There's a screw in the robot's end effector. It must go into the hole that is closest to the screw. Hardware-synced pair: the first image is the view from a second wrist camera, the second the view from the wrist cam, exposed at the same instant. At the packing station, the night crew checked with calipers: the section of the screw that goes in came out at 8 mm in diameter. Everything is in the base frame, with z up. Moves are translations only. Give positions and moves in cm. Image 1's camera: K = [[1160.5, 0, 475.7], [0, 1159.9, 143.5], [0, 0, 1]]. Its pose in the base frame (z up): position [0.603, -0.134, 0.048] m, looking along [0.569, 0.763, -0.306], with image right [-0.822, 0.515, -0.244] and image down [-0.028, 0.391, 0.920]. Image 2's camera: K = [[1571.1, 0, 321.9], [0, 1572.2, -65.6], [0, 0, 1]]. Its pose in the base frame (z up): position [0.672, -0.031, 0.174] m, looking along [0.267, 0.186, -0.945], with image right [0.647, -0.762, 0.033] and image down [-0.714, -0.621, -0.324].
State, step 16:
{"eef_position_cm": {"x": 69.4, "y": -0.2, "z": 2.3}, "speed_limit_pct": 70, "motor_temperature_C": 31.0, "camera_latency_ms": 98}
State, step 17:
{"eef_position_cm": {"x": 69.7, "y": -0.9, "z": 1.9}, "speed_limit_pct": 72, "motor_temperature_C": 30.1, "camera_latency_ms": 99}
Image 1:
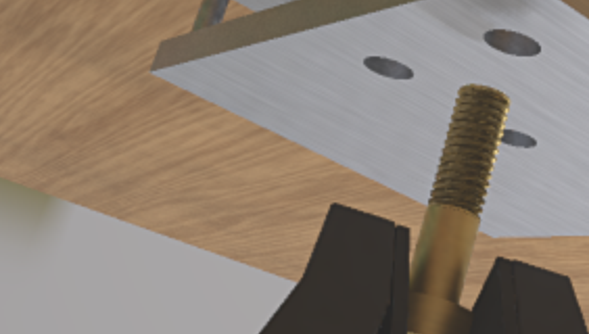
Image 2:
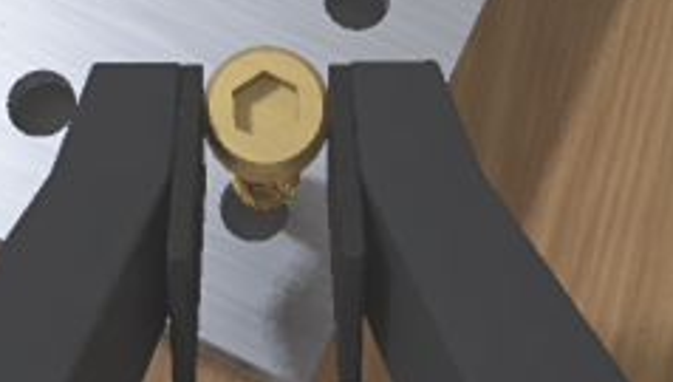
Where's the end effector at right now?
{"x": 69.7, "y": -0.9, "z": 1.9}
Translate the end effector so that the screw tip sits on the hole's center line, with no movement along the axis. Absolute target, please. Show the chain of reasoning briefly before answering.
Now at {"x": 69.7, "y": -0.9, "z": 1.9}
Move by {"x": -0.3, "y": 0.0, "z": 0.0}
x: 69.7 - 0.3 = 69.4
y: -0.9 + 0.0 = -0.9
z: 1.9 + 0.0 = 1.9
Answer: {"x": 69.4, "y": -0.9, "z": 1.9}
